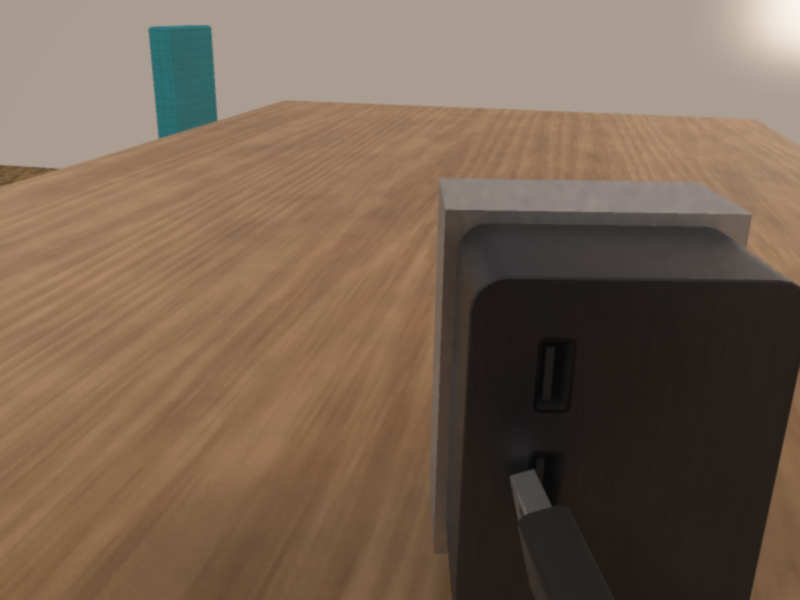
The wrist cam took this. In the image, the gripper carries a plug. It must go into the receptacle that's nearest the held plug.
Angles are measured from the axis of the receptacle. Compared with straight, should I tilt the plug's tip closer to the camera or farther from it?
Farther from the camera.
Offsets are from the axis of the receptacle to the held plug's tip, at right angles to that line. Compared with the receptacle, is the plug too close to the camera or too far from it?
Too far
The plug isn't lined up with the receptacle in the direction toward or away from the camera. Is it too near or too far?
Too far
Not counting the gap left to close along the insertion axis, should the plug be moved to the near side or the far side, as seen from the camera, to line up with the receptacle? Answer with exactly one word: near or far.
near
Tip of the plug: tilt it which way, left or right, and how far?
7° to the right
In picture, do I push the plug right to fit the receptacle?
Yes
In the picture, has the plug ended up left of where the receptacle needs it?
Yes
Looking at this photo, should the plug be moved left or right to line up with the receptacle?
It should be moved right.
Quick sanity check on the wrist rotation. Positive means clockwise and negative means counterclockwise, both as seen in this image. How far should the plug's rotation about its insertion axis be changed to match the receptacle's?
14°
